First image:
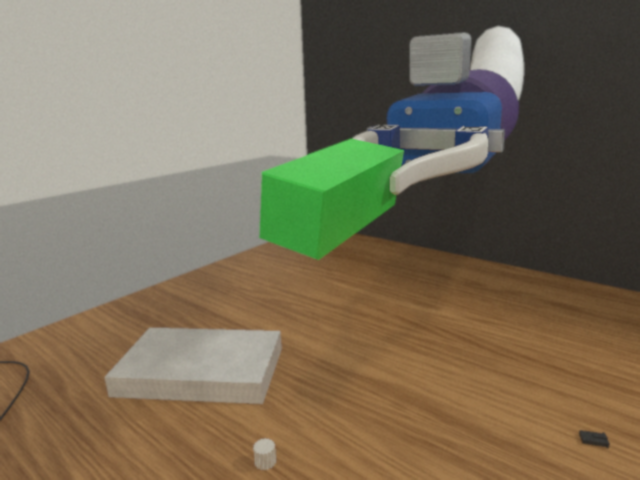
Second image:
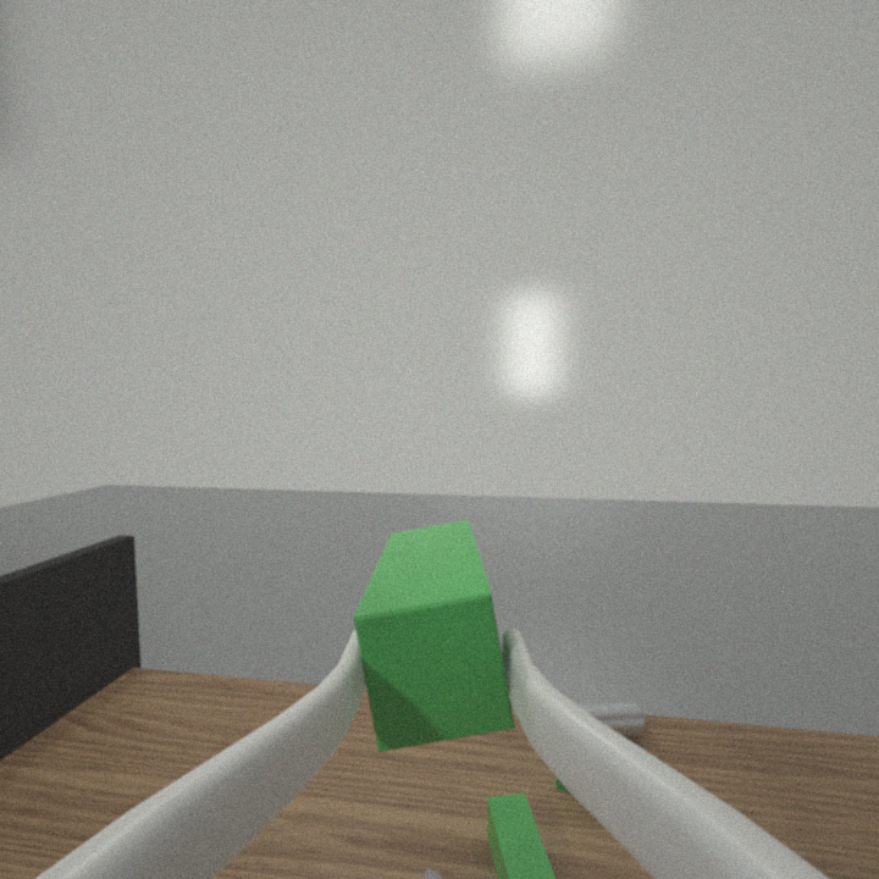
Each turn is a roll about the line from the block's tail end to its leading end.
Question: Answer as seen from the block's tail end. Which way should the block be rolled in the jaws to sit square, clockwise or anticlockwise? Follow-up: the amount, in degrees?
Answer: clockwise, 10 degrees
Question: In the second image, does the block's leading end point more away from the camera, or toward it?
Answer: away
